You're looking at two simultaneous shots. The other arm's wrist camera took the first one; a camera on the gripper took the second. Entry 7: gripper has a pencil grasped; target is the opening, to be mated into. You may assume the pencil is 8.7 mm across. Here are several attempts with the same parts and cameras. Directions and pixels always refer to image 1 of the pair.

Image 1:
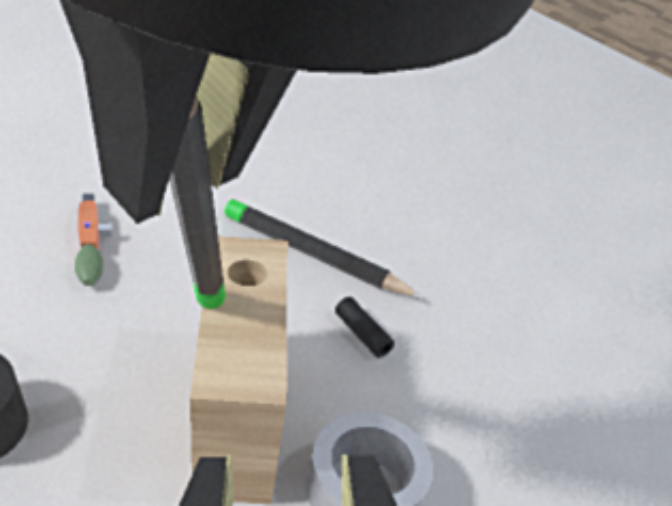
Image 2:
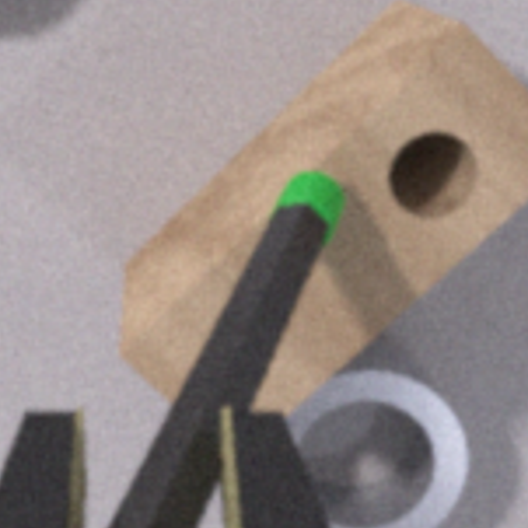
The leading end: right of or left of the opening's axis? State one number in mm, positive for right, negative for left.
-10.5

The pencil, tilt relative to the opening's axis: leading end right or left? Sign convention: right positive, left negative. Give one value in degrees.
3.6

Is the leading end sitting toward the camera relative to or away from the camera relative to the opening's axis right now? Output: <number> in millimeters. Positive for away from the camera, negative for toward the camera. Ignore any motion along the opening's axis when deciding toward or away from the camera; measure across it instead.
-13.1

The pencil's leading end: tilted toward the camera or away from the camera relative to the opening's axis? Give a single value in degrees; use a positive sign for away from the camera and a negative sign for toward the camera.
24.2
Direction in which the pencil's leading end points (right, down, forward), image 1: [-0.01, 0.27, 0.96]

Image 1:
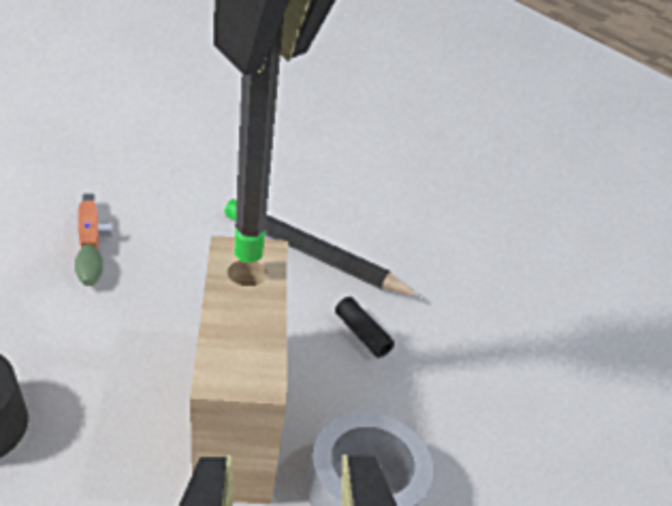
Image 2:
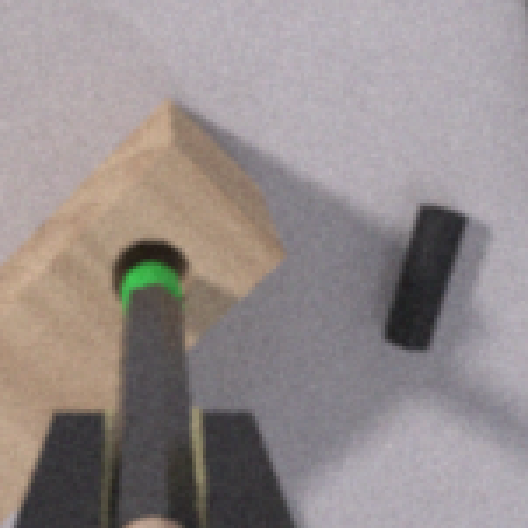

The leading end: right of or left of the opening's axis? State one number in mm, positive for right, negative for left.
0.0

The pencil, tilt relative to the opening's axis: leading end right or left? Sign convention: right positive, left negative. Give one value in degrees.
0.0

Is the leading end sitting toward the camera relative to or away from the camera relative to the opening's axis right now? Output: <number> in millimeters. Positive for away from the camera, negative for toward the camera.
0.0

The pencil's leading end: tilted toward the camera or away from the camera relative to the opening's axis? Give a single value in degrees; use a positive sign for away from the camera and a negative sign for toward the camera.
0.0
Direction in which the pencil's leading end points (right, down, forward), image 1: [-0.07, 0.64, 0.76]

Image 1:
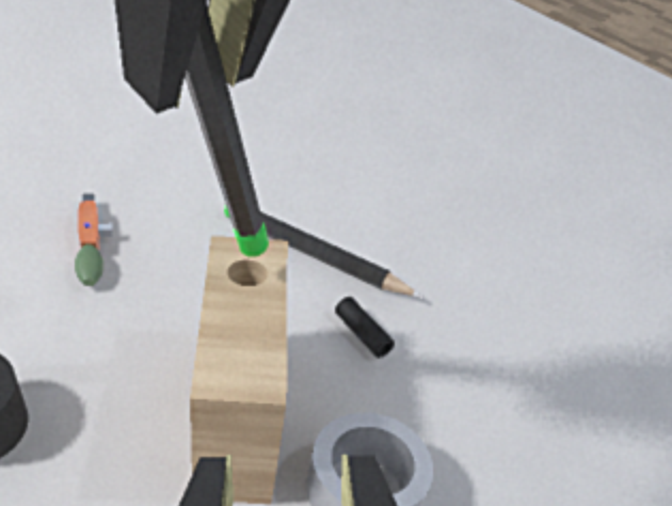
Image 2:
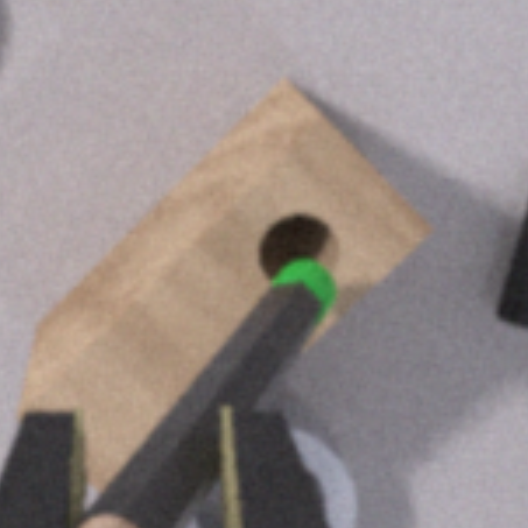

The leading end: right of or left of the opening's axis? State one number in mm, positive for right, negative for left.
1.6

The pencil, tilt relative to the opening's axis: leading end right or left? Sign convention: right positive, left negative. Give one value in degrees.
13.0

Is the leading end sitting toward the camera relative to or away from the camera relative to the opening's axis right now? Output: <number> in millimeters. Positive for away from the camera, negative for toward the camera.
-1.5

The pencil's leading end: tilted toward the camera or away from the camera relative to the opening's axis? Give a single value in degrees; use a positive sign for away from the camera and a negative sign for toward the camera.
15.3
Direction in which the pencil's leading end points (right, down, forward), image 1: [0.16, 0.42, 0.89]

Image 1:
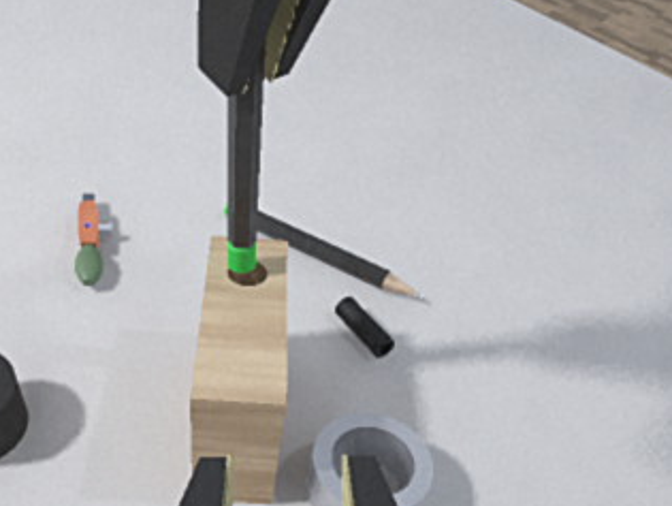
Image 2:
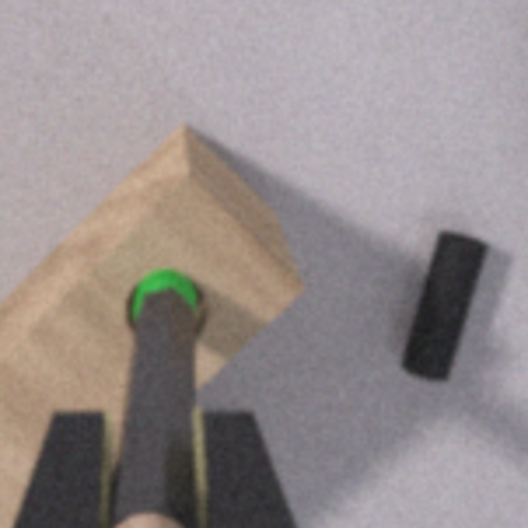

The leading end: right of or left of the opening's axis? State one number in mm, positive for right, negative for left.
-2.0

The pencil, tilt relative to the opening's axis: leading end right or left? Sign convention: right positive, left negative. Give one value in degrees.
1.4

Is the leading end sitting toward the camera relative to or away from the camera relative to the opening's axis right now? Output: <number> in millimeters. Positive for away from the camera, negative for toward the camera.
2.0

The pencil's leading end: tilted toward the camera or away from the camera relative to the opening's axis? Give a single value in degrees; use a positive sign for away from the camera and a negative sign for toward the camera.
0.5
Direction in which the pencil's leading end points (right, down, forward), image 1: [-0.05, 0.64, 0.77]

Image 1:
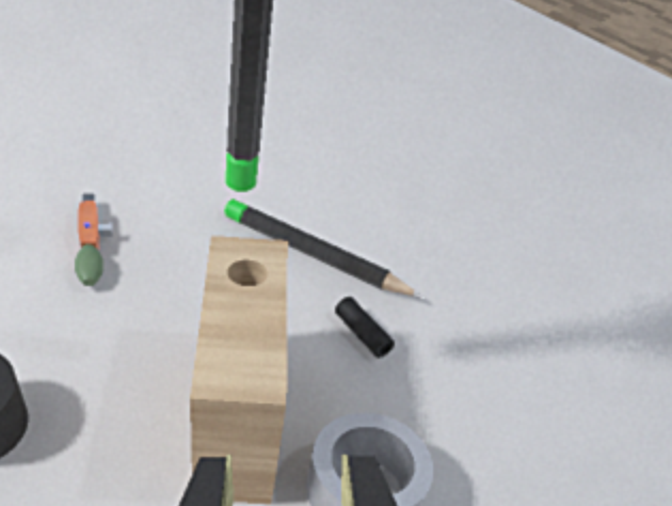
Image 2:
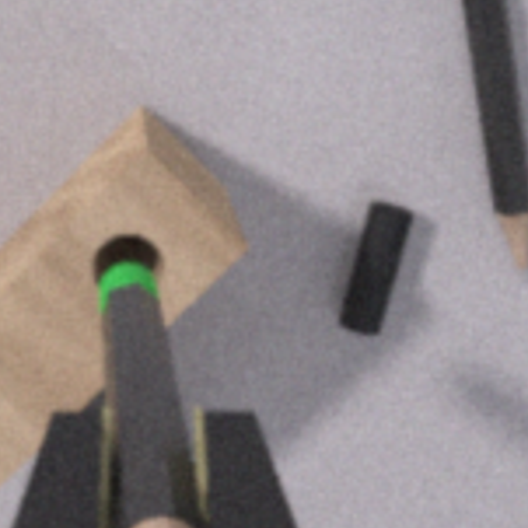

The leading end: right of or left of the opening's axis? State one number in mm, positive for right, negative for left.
-3.4

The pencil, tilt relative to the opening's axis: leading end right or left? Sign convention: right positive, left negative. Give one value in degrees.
-1.1

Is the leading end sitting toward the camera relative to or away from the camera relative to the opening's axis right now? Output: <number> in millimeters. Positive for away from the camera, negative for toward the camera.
3.2

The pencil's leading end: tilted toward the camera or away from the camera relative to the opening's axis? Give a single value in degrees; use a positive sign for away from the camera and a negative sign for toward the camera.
-1.0
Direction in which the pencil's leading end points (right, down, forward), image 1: [-0.09, 0.65, 0.75]

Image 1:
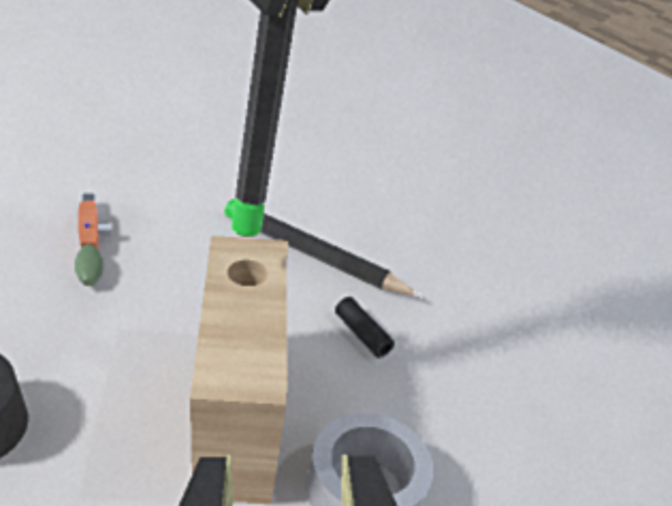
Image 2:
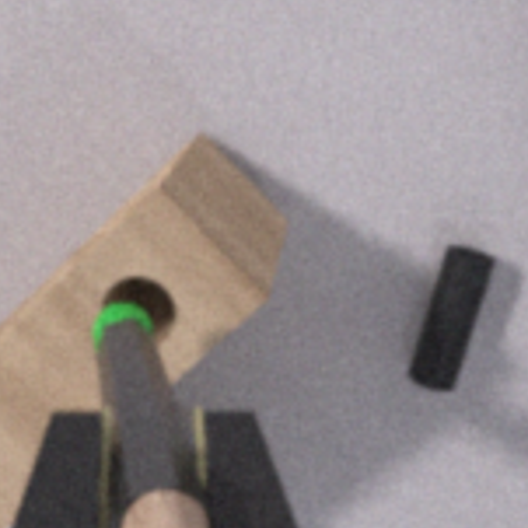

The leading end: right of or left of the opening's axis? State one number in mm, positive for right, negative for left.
-1.3

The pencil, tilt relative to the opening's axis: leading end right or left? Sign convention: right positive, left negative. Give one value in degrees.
-4.8

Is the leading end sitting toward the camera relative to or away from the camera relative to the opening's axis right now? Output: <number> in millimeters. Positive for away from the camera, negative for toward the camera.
1.3

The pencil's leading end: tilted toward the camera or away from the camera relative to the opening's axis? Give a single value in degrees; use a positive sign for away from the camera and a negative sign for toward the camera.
-14.6
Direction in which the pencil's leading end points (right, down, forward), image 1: [-0.16, 0.81, 0.57]
